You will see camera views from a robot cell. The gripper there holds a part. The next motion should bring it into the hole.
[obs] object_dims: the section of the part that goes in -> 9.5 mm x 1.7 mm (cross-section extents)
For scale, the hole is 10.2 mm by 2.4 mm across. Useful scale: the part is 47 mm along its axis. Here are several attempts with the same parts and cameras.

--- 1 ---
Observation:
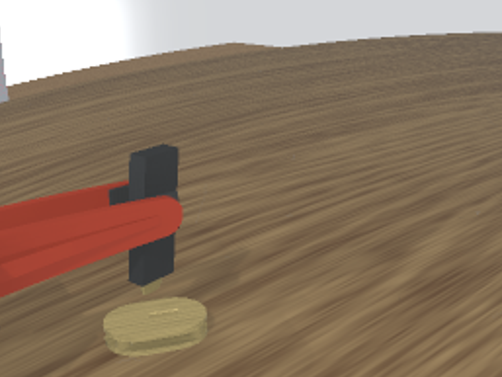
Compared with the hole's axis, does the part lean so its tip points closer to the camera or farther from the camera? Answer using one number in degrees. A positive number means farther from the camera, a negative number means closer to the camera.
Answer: +1
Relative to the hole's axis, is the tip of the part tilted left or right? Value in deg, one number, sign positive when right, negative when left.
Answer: -5
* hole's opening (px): (163, 313)
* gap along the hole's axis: 11 mm

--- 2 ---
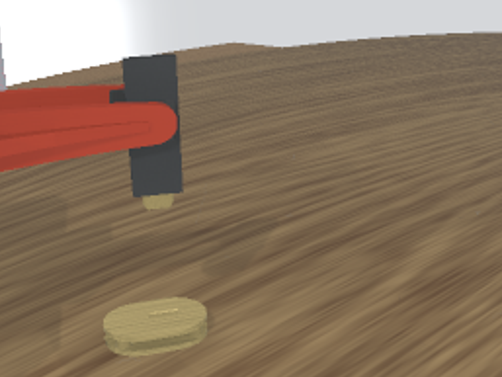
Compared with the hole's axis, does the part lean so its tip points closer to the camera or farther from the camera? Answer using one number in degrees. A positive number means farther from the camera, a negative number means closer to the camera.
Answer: 0
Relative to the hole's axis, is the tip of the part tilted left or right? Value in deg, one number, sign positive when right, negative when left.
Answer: 0
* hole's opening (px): (163, 313)
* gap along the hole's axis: 39 mm

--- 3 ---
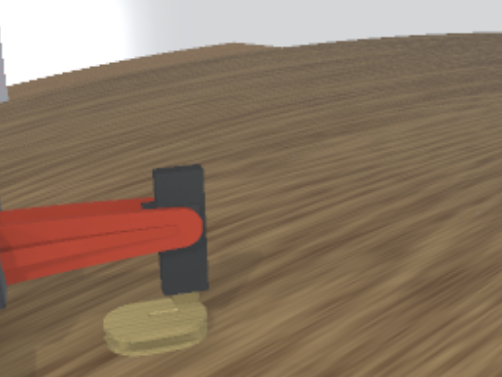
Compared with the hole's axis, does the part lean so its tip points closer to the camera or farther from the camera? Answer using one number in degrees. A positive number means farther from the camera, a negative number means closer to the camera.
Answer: 0
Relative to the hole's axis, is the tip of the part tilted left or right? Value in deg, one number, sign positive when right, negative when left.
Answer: 0
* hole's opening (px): (163, 313)
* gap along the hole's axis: 3 mm
